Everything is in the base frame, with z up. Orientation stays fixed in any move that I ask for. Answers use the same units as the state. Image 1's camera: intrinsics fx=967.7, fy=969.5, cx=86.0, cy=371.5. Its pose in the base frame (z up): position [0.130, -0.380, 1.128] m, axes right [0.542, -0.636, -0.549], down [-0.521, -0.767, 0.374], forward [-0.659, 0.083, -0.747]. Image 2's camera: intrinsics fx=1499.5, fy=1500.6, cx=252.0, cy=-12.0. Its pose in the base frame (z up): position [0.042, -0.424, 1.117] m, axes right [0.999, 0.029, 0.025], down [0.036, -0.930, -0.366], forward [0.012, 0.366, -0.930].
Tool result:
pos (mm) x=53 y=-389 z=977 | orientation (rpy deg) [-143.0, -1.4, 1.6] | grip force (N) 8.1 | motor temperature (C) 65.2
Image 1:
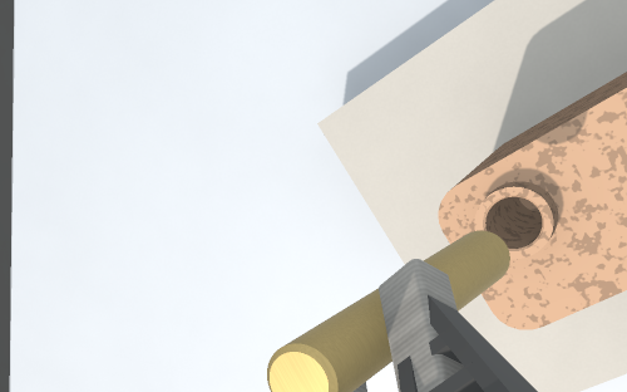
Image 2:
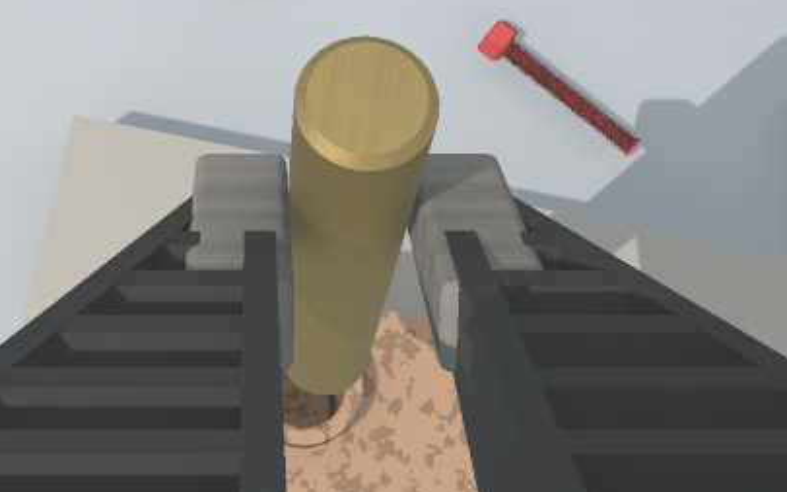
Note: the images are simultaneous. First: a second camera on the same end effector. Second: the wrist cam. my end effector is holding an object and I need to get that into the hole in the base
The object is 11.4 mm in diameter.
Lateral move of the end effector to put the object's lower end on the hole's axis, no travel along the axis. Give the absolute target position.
x=52 y=-390 z=977
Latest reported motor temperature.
65.2 C
